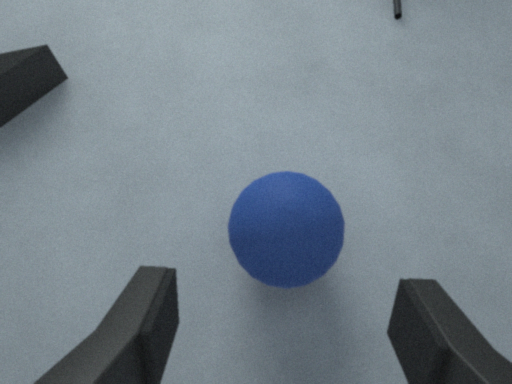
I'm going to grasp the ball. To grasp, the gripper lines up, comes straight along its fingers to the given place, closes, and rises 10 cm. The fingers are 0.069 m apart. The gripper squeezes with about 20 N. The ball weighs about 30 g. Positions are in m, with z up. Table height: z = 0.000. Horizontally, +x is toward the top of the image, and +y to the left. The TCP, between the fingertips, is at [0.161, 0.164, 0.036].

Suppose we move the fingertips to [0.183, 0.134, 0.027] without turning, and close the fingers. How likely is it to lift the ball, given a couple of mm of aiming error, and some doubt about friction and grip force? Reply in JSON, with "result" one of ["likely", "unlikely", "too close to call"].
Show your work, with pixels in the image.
Open fingertips: [269, 240] and [452, 249]
Their height above the table: 0.027 m
Way in: a finger hits the ball at [268, 260].
Answer: {"result": "unlikely"}
